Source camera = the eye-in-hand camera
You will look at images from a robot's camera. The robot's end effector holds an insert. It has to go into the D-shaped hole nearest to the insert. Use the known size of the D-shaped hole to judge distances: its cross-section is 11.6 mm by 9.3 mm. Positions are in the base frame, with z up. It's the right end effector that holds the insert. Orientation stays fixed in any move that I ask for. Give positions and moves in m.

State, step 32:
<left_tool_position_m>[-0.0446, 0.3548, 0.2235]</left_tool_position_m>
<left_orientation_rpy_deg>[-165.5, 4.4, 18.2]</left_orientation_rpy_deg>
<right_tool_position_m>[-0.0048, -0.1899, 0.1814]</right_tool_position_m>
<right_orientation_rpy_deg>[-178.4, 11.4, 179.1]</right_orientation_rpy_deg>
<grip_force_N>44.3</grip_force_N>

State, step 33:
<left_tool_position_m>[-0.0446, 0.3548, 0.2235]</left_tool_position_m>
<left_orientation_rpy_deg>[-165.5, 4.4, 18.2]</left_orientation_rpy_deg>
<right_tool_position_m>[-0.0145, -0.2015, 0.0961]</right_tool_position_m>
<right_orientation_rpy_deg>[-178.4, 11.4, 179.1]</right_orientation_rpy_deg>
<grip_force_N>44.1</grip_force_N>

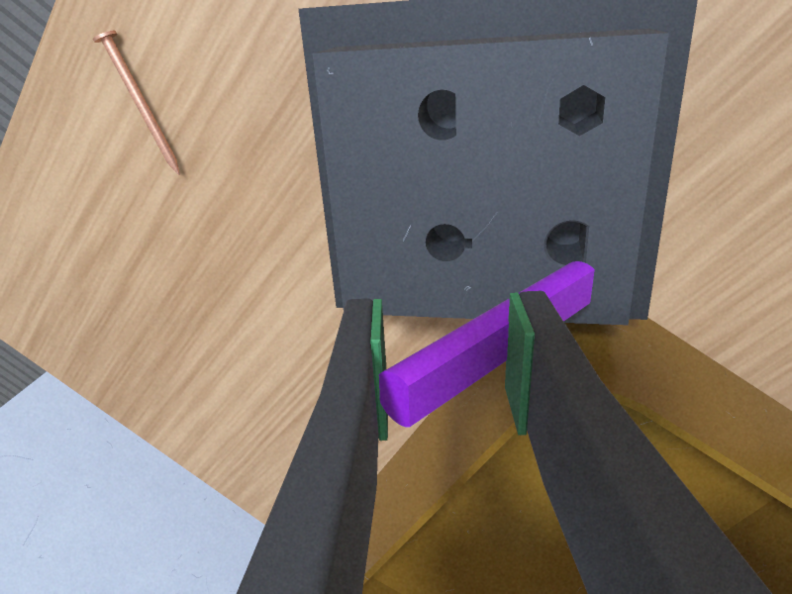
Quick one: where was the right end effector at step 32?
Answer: [-0.0048, -0.1899, 0.1814]
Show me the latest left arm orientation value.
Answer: [-165.5, 4.4, 18.2]
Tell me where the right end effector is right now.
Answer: [-0.0145, -0.2015, 0.0961]
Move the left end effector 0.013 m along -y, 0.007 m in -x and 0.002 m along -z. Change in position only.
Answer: [-0.0070, -0.0130, -0.0020]
